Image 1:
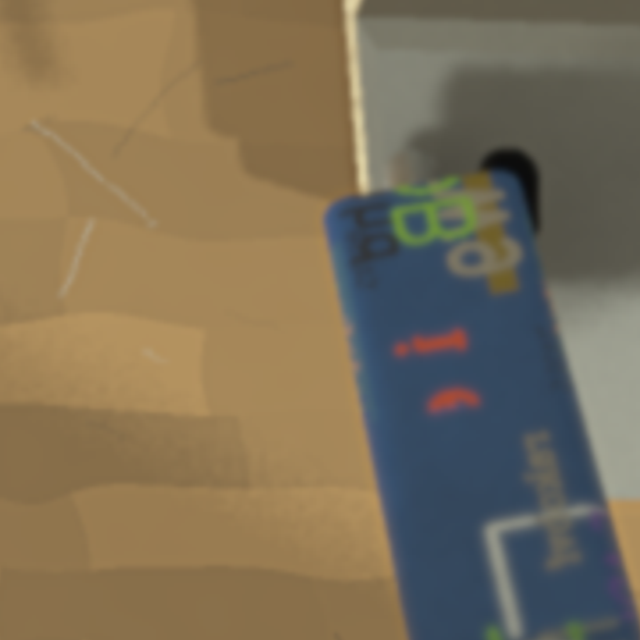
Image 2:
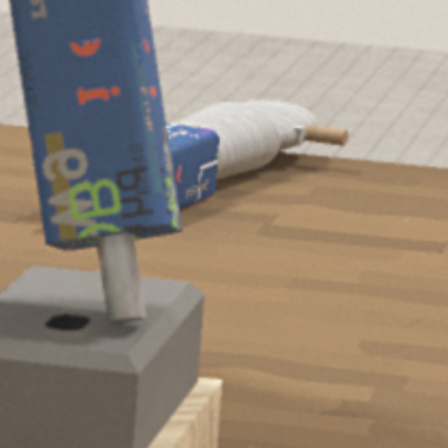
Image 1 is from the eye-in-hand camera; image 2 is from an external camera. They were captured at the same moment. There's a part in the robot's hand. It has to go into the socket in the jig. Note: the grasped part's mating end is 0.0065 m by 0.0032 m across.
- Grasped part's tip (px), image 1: [412, 186]
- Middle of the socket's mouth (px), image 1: [510, 197]
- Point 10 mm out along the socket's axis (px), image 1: [494, 277]
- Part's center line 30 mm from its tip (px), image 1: [498, 547]
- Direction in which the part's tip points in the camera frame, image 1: [-0.26, -0.75, 0.61]
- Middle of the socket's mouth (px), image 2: [67, 322]
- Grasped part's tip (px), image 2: [127, 320]
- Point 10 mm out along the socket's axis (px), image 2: [74, 220]
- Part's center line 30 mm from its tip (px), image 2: [80, 9]
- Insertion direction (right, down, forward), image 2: [-0.05, 0.95, 0.31]
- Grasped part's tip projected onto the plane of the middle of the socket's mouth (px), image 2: [126, 331]
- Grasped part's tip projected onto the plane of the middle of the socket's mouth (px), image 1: [415, 178]
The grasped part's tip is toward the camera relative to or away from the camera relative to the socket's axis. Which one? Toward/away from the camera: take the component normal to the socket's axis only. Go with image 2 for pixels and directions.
Toward
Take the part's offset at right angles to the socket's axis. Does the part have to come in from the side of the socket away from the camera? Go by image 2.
No
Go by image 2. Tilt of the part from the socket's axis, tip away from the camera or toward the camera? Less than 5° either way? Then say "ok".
Toward
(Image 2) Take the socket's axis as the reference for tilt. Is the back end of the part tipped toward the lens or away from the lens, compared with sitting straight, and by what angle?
Away from the lens, 17°
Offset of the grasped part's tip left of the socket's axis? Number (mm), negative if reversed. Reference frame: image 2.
-5.6
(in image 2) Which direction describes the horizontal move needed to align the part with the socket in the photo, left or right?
Left
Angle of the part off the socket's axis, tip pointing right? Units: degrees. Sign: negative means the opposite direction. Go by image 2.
13
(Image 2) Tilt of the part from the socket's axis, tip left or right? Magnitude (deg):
Right, 13°
